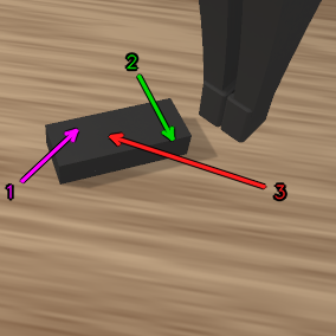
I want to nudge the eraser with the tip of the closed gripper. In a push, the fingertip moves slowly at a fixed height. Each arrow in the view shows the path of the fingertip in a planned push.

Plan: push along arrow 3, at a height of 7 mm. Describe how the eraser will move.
It slides, and turns counterclockwise by about 25° (seen from above).
